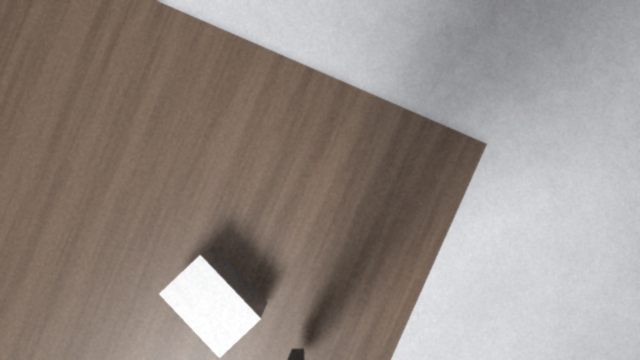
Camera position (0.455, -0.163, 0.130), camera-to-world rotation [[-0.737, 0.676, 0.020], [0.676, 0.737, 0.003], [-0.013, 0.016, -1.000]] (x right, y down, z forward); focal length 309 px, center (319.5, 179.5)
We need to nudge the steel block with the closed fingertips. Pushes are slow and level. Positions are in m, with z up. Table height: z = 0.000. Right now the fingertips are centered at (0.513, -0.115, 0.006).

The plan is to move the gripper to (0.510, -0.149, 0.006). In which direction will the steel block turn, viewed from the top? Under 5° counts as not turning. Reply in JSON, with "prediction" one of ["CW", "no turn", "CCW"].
{"prediction": "CCW"}
